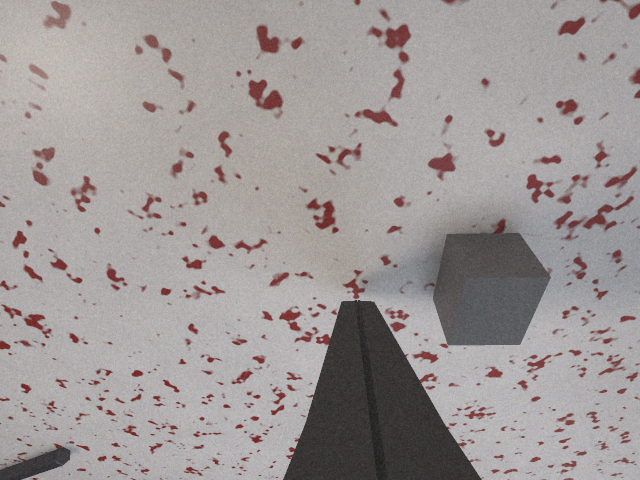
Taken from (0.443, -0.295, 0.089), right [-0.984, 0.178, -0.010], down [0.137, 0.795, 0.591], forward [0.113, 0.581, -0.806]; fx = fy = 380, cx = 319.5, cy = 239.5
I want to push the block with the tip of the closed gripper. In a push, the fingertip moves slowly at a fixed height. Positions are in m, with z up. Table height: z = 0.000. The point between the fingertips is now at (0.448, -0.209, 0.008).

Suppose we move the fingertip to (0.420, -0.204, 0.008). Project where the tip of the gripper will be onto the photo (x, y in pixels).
(449, 309)

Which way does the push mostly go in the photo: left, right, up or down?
right

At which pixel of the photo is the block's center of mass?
(483, 289)

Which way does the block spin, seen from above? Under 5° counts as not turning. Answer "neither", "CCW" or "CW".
CCW

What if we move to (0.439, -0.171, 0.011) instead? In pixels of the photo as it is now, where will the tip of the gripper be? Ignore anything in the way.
(394, 386)

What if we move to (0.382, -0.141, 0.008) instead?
(545, 408)

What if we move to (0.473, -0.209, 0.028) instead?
(270, 373)

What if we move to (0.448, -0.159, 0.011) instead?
(373, 407)
